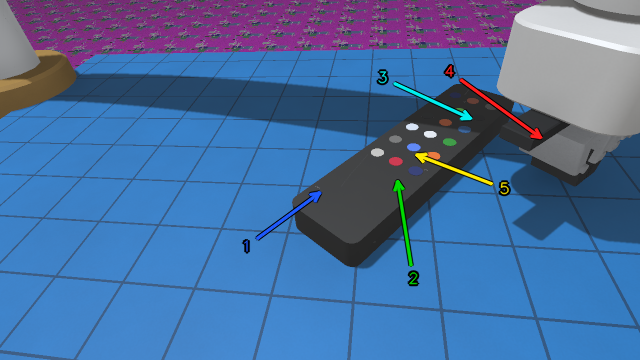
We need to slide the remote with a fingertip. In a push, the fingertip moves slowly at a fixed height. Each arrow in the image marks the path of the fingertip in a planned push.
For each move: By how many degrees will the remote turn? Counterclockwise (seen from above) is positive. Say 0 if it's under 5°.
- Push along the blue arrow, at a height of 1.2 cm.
0
